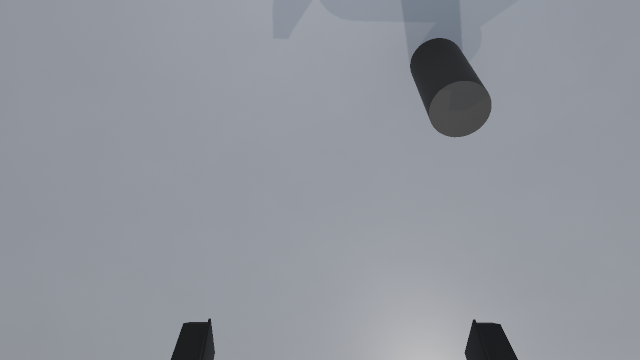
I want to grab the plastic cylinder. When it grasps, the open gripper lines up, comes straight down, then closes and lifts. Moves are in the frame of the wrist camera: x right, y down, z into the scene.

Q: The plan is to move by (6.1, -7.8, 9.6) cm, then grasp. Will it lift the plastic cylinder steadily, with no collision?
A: Yes.
